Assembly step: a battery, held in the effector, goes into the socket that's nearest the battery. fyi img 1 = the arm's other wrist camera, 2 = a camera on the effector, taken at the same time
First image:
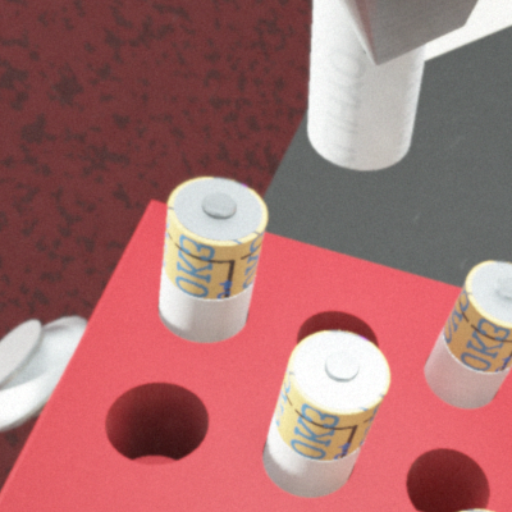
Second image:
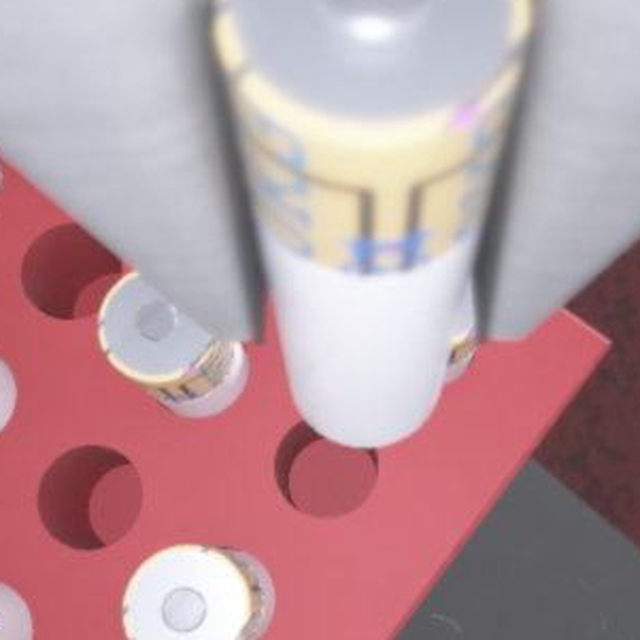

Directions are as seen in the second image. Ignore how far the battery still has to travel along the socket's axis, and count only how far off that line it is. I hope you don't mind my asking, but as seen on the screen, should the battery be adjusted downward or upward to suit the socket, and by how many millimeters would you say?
Downward, 3.8 mm

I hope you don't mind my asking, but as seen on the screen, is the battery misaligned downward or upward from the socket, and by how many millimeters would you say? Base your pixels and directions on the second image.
Upward, 3.8 mm

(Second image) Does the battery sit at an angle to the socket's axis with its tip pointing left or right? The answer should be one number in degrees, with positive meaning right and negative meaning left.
-1

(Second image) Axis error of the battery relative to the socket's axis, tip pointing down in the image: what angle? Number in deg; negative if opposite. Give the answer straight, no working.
+8

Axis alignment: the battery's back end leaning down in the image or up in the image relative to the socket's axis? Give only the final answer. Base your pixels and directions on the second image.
Up

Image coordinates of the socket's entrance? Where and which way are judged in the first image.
[338, 343]

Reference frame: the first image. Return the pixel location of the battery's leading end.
[359, 135]

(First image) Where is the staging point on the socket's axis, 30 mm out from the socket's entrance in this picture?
[376, 233]

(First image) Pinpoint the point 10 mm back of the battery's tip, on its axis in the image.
[365, 82]

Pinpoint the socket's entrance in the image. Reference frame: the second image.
[326, 466]

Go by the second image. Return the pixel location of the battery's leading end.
[365, 376]

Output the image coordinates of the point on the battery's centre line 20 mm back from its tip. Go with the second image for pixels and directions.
[367, 286]

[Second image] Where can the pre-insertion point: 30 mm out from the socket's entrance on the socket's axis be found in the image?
[313, 437]

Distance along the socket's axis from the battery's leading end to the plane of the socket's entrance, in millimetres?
45.8 mm

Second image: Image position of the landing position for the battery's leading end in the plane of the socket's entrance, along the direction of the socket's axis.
[367, 439]

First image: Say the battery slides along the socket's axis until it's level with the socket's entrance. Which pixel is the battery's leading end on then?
[305, 323]
